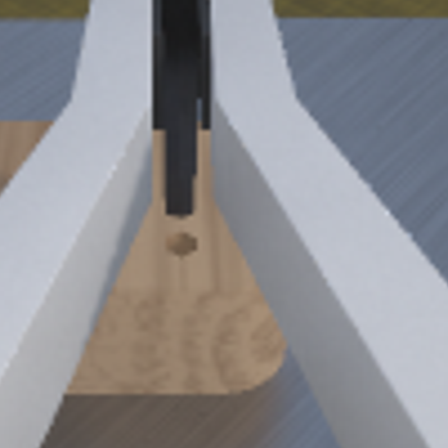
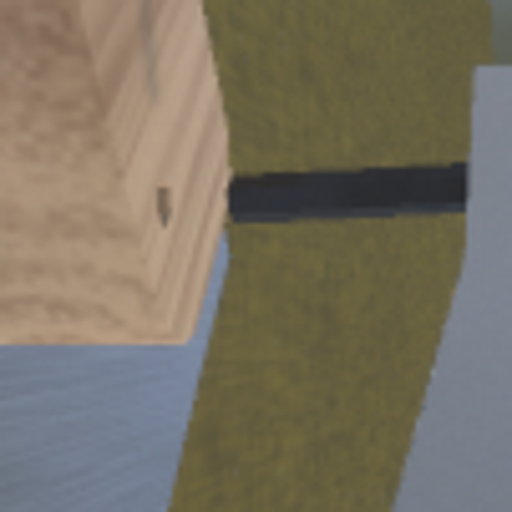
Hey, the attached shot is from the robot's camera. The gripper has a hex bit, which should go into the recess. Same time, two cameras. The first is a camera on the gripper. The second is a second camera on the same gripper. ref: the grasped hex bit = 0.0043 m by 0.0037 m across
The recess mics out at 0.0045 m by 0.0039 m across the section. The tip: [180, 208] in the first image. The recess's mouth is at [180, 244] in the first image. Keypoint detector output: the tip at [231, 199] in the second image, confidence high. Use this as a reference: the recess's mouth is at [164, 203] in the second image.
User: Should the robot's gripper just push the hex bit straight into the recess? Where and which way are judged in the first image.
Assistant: Yes. It's lined up and straight, so slide it straight in.
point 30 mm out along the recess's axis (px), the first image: [180, 49]
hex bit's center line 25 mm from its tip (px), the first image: [179, 41]
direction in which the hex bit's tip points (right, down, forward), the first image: [0.00, 0.81, 0.58]
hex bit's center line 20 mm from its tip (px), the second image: [460, 188]
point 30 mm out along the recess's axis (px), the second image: [506, 186]
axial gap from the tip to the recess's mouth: 6.1 mm
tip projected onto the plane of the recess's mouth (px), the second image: [163, 202]
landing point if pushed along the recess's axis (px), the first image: [180, 244]
